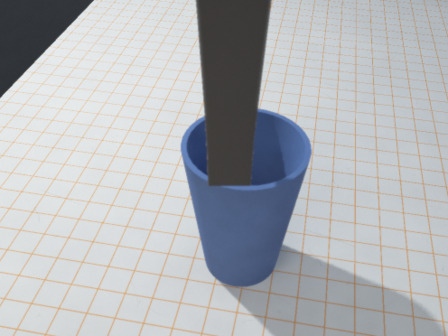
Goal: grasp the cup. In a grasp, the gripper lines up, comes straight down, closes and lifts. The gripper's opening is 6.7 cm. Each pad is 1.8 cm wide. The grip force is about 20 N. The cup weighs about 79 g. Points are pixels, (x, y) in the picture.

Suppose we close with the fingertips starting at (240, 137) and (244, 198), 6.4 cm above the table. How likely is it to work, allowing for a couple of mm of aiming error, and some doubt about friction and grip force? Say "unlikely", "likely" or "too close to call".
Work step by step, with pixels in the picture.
Way in: clear.
The fingers overlap it by 4.8 cm from their tips.
Width at the pads: 0.7 cm
Once gripped, the pads press on it about 10° from head-on.
Weight: about 79 g
Center of mass: (243, 210), 3.5 cm horizontally from the middle of where it's gripped
The pads can hold that.
Answer: likely
